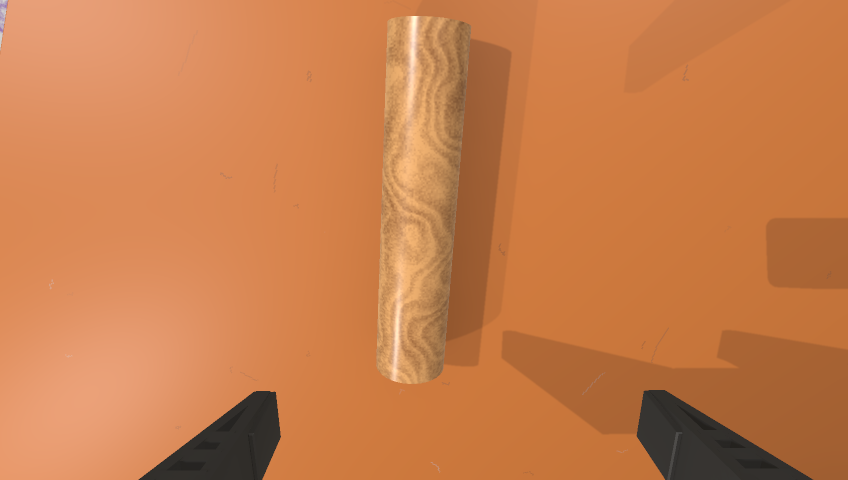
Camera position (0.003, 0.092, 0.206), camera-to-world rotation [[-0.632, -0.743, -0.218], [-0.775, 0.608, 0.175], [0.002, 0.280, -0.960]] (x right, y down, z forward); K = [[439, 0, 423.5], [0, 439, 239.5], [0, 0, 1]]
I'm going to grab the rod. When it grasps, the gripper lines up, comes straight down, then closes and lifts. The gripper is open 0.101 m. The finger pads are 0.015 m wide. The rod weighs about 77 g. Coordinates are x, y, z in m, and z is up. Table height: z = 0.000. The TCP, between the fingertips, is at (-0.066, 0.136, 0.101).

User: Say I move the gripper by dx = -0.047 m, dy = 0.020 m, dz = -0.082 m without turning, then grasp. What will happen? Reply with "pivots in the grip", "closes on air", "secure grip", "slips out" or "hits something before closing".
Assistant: closes on air

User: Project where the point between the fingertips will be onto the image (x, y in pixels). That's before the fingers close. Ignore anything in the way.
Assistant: (473, 388)

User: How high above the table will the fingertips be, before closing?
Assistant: 0.019 m

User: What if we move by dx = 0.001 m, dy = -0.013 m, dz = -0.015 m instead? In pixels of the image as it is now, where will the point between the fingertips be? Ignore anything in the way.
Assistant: (486, 356)

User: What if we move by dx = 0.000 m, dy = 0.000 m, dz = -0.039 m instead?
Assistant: (450, 342)
